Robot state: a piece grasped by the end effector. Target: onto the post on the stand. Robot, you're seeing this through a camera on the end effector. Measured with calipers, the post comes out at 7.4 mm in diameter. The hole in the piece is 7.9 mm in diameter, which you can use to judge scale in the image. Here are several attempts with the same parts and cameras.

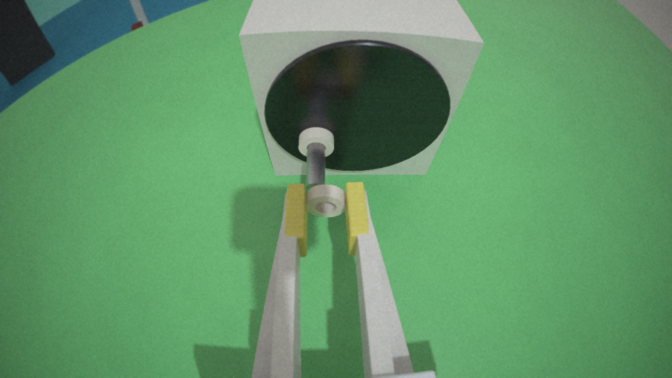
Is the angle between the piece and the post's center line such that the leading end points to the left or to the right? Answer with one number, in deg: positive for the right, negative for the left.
2

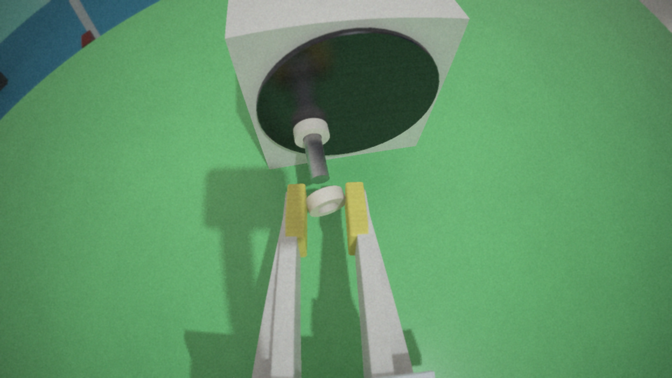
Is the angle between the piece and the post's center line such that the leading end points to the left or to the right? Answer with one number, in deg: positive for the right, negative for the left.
-10

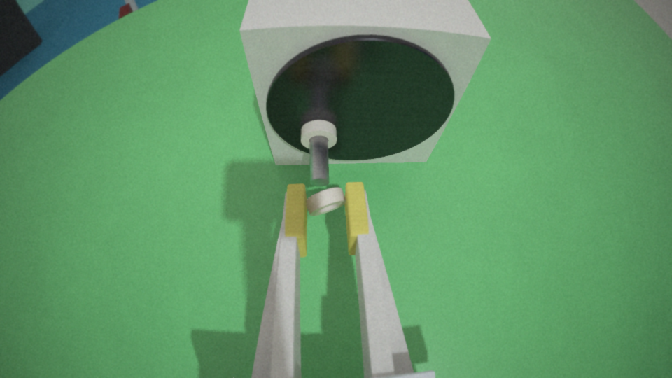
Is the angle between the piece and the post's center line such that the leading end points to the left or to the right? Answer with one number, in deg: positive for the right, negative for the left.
-19
